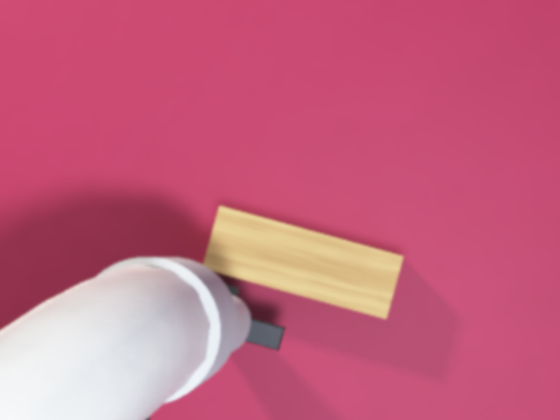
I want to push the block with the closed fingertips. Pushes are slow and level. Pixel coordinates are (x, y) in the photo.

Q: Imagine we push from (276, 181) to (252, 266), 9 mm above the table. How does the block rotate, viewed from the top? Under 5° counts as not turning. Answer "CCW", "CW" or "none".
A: CCW
